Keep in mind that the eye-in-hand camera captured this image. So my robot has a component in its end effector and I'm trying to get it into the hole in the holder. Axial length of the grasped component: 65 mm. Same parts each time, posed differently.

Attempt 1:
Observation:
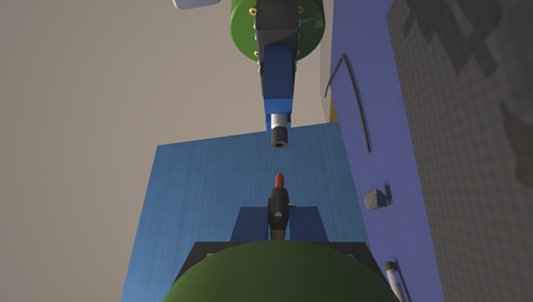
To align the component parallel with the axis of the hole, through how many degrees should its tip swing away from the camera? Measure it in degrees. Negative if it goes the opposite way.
4

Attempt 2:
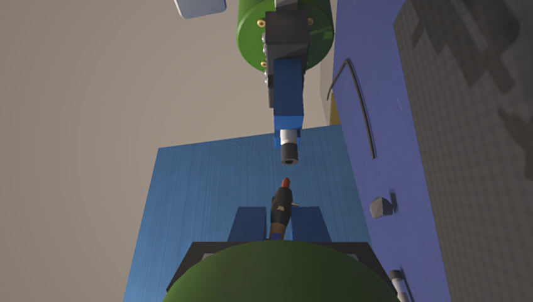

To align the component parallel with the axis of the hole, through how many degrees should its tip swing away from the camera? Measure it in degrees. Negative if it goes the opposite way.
-17

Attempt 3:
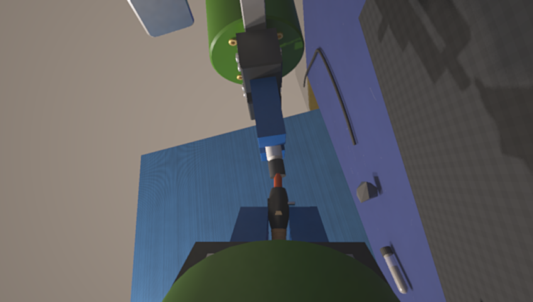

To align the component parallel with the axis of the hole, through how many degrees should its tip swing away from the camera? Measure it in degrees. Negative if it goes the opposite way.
-4

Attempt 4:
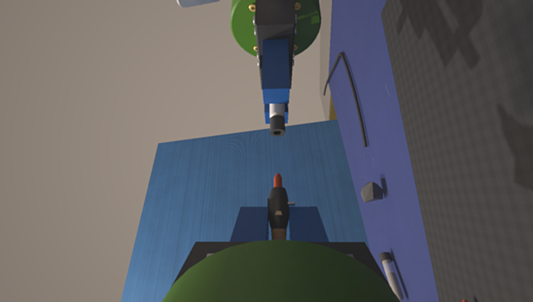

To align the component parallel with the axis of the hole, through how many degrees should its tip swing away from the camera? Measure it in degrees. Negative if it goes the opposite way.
0

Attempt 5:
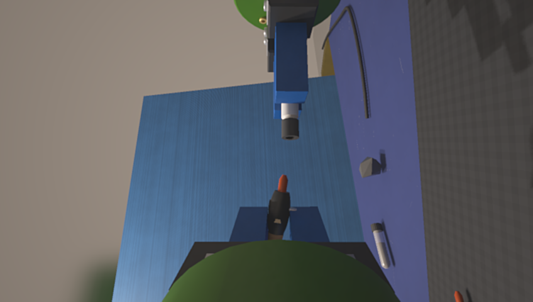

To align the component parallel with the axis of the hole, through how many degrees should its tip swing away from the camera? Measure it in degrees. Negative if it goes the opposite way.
11

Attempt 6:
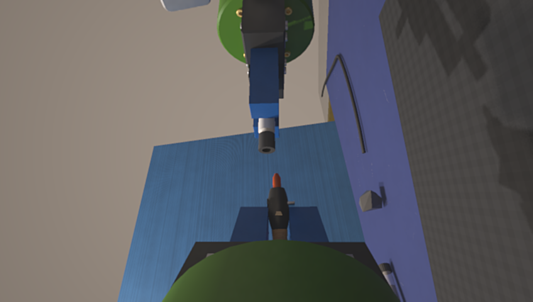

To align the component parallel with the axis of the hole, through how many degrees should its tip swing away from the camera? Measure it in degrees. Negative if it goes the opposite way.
1

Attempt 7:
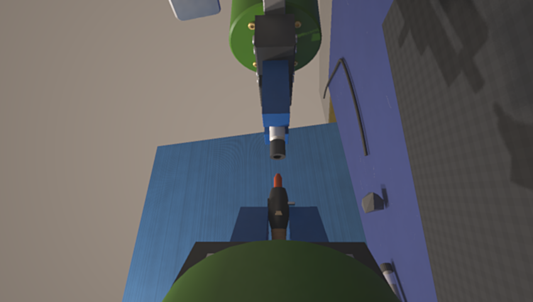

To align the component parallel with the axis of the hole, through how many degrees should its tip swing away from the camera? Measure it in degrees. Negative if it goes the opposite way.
0

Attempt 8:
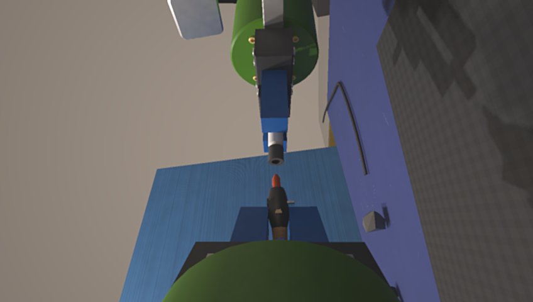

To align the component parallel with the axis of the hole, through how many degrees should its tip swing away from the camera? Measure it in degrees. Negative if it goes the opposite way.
1
